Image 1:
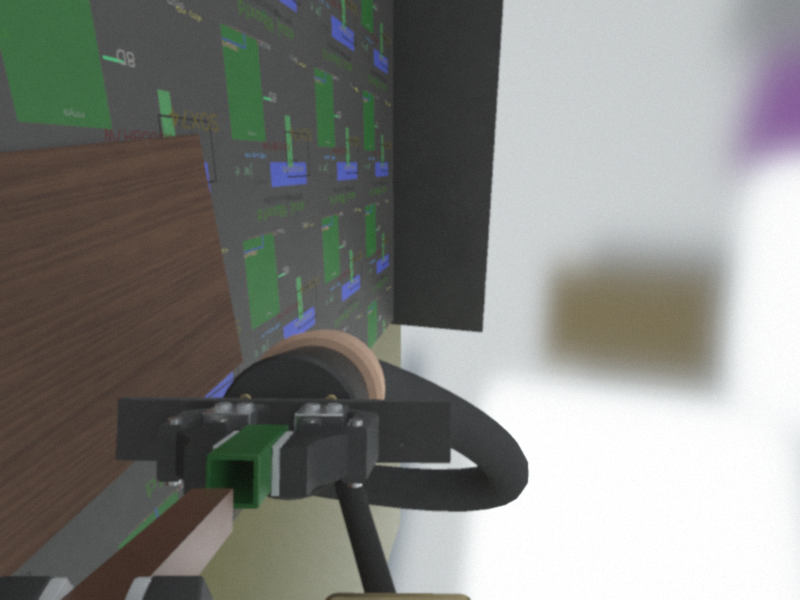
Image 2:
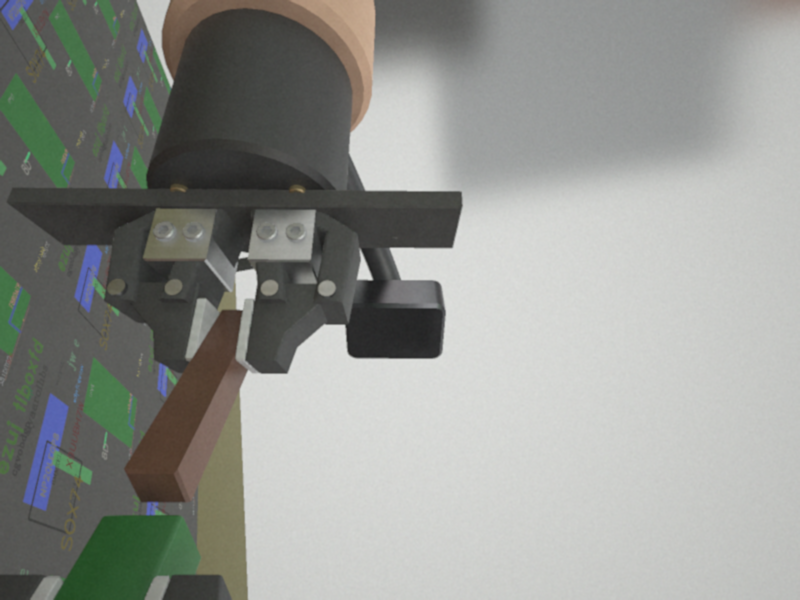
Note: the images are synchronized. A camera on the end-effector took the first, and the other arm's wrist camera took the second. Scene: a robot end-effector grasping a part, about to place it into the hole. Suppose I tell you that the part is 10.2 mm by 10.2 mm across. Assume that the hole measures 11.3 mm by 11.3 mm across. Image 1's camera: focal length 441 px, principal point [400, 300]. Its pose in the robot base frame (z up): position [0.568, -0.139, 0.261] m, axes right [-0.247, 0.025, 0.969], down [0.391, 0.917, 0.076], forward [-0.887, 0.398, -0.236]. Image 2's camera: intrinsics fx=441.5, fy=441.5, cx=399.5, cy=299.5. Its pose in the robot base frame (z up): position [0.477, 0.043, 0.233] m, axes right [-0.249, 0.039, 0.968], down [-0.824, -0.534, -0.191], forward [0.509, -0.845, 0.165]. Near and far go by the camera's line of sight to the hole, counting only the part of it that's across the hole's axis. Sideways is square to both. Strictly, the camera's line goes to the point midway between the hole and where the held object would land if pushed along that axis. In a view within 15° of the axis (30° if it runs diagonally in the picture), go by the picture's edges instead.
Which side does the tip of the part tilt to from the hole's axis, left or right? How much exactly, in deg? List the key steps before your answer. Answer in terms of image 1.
Tip at [213, 508]
20 mm back along its center line: [171, 551]
If it were straight, that would be at [171, 551]
The difference has a component of 0.0 px right
At about 4.99 px/mm, that's 0.0 / 4.99 = 0.0 mm
Its tail end leans asin(0.0 / 20) = 0° that way
So: 0 degrees

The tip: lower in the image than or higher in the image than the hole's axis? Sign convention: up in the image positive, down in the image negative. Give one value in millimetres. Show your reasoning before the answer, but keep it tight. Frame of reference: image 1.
Tip at [213, 508], hole at [232, 481]
Gap along the axis ≈ 7.3 mm
Pushed straight in, it lands at [224, 496]
Its miss has a component of 14.6 px down in the image
Scale that way ≈ 3.86 px/mm
Offset = 14.6 / 3.86 = 3.8 mm
So: -3.8

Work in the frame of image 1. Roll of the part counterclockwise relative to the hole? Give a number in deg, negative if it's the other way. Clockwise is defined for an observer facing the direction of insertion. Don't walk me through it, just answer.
1

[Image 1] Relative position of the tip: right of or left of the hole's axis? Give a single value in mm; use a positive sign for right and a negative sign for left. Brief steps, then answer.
Tip at [213, 508], hole at [232, 481]
Gap along the axis ≈ 7.3 mm
Pushed straight in, it lands at [224, 496]
Its miss has a component of 7.4 px left
Scale that way ≈ 3.81 px/mm
Offset = 7.4 / 3.81 = 1.9 mm
So: -1.9

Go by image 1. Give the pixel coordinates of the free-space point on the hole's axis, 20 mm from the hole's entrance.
[198, 516]

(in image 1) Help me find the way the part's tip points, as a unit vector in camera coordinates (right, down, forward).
[-0.01, 0.04, 1.00]

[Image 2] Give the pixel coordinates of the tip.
[156, 488]

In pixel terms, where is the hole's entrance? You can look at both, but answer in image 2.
[154, 536]

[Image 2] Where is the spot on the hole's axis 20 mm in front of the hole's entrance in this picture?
[197, 447]

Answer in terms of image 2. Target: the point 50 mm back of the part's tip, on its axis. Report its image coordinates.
[237, 333]

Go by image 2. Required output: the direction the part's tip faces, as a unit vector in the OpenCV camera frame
[0.00, 0.53, -0.85]

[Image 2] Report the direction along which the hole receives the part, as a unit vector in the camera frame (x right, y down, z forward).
[0.00, 0.53, -0.85]

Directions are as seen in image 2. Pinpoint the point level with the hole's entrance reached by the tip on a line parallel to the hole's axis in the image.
[137, 524]
